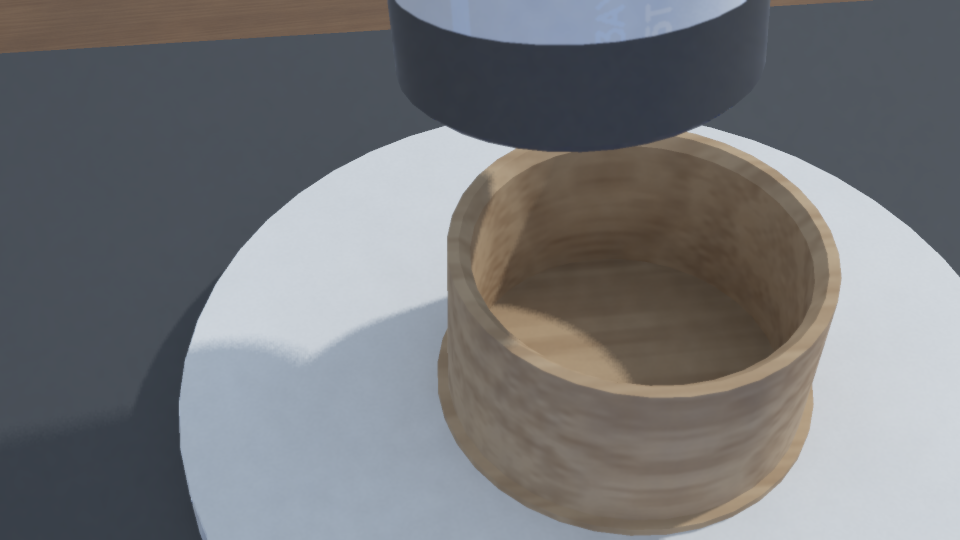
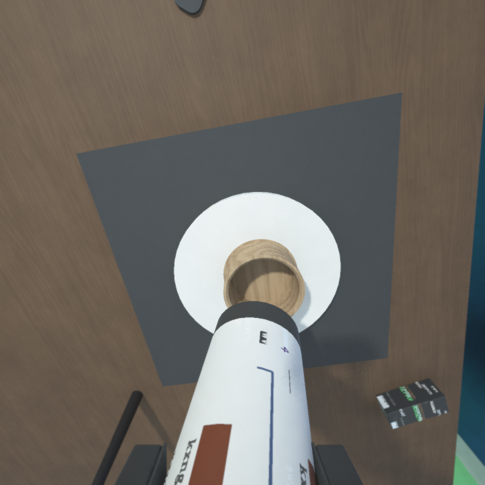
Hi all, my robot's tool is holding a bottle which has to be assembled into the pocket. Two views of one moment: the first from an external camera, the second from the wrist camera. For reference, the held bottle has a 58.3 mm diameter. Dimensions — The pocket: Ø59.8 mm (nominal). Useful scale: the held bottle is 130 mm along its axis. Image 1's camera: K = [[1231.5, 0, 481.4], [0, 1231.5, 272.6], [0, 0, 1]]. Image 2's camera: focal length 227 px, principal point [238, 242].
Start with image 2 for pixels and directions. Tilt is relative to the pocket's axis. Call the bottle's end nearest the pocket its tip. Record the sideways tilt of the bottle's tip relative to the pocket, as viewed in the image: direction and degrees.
Right, 9.4°
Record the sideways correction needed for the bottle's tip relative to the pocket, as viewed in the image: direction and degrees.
Left, 9.4°
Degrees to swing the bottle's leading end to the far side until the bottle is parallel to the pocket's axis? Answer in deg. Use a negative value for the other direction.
3.6
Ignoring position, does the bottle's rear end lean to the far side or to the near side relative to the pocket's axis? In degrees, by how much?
Far side, 3.6°
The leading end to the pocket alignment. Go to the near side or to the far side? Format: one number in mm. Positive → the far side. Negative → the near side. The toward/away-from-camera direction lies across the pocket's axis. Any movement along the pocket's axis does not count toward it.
-11.7
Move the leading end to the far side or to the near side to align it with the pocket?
Near side
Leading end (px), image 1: [578, 65]
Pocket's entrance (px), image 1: [642, 245]
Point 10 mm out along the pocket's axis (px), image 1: [648, 202]
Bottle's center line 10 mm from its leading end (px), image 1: [577, 7]
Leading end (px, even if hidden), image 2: [256, 332]
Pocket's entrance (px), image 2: [264, 293]
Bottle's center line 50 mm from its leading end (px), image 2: [249, 405]
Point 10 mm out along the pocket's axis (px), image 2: [265, 299]
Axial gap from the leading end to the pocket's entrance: 31.5 mm
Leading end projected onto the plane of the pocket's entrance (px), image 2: [254, 306]
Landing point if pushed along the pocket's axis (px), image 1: [566, 212]
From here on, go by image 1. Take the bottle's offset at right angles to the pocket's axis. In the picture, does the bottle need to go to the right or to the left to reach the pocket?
It needs to go to the right.
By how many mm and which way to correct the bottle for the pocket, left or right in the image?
13.9 mm right
